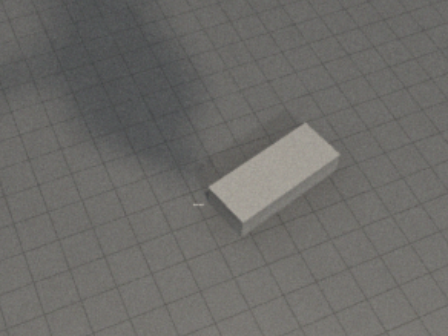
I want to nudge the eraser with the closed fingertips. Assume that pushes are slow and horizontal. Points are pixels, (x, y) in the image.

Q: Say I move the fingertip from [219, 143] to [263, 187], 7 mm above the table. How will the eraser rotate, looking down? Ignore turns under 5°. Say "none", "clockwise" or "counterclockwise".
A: counterclockwise
